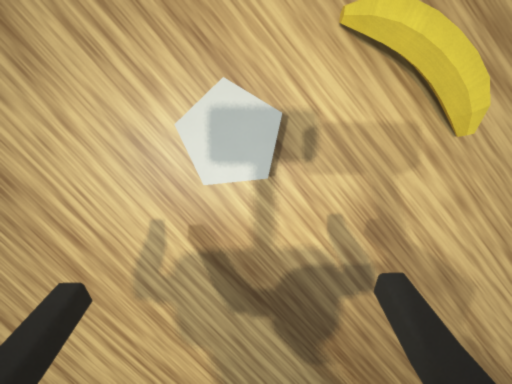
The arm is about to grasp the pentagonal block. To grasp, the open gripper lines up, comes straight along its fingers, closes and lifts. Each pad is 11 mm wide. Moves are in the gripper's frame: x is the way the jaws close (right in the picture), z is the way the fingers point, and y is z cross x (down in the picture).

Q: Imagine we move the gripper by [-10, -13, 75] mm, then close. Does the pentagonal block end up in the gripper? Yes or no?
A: Yes

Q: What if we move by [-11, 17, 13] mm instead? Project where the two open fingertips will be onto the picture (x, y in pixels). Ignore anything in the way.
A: [93, 293] and [329, 286]
